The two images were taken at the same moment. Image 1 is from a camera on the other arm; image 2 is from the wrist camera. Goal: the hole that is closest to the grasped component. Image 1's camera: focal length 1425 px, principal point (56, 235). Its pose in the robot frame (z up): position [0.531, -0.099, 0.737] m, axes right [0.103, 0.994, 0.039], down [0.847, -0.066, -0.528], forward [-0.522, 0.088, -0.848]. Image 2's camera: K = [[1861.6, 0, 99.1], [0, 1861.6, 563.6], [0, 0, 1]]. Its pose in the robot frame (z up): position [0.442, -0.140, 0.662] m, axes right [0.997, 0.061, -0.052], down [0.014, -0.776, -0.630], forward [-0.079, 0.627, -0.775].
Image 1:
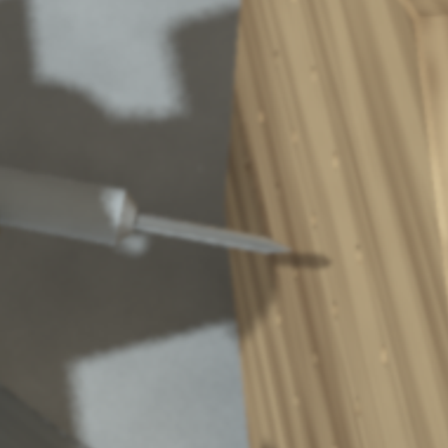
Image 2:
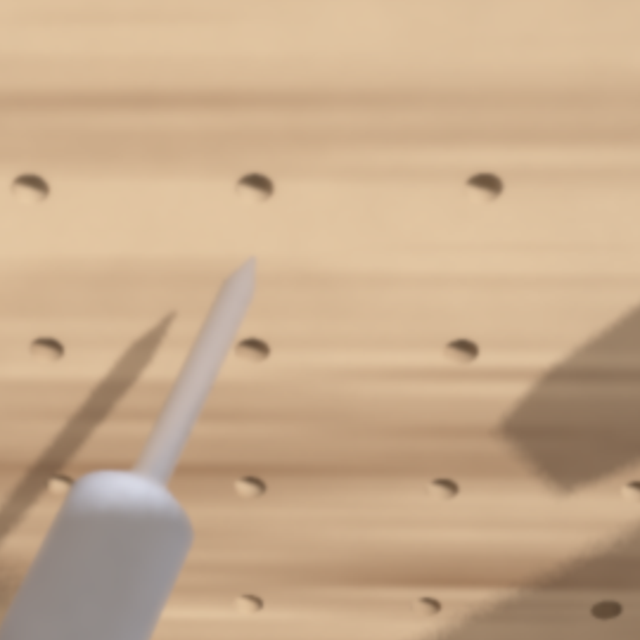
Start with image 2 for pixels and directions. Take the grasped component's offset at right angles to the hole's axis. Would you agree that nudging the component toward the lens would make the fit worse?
Yes

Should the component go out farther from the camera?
Yes

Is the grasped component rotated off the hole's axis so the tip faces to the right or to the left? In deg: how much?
Right, 17.2 deg

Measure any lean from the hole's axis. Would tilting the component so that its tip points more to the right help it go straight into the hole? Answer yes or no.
no
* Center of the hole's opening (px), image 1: (358, 254)
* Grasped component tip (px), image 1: (291, 249)
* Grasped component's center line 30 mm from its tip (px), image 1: (56, 205)
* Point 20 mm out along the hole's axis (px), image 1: (203, 265)
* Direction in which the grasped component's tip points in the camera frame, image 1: [0.98, 0.19, -0.07]
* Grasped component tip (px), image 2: (253, 257)
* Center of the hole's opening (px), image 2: (254, 188)
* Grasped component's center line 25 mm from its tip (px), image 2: (108, 564)
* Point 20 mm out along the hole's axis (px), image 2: (251, 414)
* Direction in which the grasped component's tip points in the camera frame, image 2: [0.35, -0.74, 0.58]
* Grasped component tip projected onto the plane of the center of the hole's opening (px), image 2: (254, 160)
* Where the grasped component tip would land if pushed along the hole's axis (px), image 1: (362, 244)
